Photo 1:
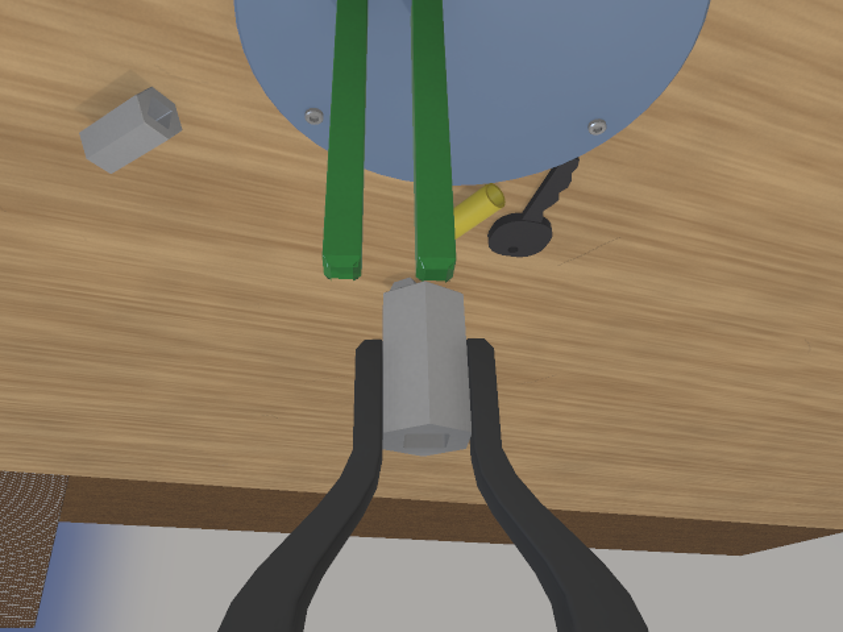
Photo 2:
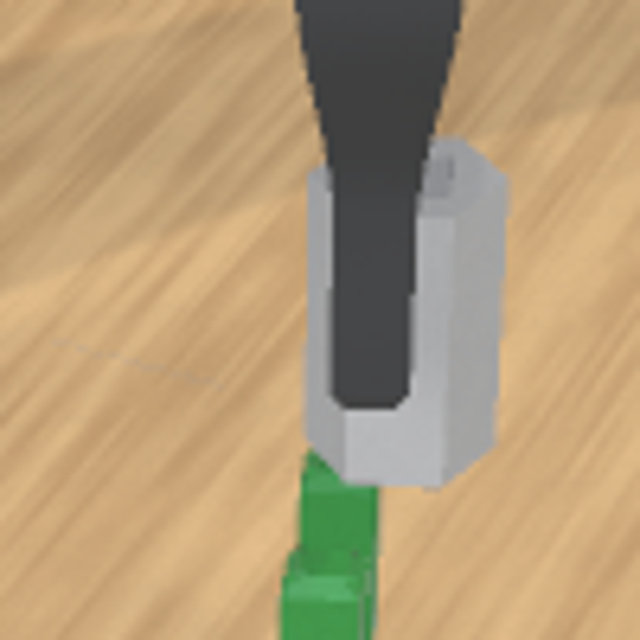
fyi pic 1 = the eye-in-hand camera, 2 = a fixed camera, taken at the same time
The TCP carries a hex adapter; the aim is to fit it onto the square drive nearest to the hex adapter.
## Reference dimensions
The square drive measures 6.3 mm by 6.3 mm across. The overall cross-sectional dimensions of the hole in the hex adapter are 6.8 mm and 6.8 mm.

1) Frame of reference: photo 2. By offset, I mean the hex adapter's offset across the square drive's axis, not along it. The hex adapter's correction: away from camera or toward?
Away from the camera.
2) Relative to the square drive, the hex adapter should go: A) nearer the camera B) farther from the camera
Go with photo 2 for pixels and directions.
B
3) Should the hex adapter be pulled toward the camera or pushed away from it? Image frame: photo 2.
pushed
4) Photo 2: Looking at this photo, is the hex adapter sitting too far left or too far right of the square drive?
It's sitting too far right.
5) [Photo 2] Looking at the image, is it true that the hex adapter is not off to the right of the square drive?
No
